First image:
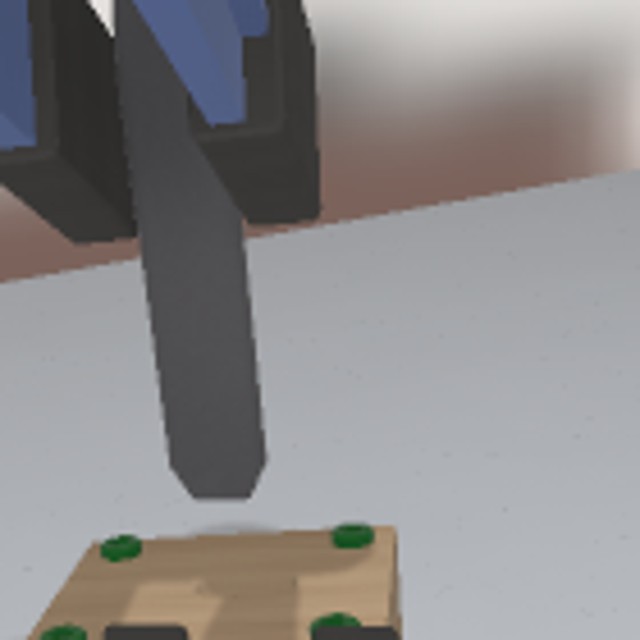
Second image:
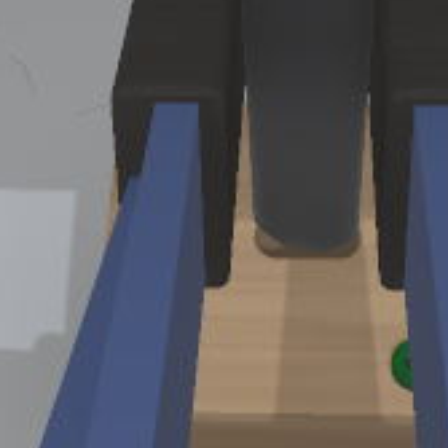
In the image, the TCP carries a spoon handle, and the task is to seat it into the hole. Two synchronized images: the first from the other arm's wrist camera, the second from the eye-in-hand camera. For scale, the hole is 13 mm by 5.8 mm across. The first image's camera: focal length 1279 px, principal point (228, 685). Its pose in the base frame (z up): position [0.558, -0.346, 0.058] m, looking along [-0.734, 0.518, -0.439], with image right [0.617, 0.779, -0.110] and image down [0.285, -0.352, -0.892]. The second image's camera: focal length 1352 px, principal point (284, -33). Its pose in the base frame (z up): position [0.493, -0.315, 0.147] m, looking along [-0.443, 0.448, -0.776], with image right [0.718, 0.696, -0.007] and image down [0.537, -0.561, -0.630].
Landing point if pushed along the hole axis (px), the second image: (305, 295)
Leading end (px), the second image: (305, 238)

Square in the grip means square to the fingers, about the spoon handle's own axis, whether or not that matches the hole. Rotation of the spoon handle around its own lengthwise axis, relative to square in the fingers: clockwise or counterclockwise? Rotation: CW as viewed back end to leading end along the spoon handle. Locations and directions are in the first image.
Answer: Clockwise
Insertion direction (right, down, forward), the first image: [0.11, 0.89, 0.44]

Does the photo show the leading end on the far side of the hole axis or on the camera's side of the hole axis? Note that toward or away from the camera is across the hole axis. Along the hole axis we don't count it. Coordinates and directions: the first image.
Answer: Camera's side

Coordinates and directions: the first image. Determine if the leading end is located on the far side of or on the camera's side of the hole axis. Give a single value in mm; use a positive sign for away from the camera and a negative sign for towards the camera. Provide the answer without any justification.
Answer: -7

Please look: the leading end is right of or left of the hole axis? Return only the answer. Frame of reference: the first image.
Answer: Left

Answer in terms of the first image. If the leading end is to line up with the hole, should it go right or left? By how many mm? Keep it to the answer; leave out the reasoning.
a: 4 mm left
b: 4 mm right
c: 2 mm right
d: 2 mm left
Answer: c
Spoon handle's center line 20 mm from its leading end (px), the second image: (306, 141)

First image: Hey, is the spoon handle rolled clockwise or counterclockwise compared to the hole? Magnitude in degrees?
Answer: 10.3° clockwise
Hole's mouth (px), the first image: (246, 586)
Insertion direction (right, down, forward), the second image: [0.01, 0.63, 0.78]
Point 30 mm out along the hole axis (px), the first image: (218, 342)
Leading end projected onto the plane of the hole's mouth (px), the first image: (235, 610)
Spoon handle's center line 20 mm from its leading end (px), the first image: (200, 319)
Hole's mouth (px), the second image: (307, 237)
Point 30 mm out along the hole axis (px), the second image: (309, 100)
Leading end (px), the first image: (222, 497)
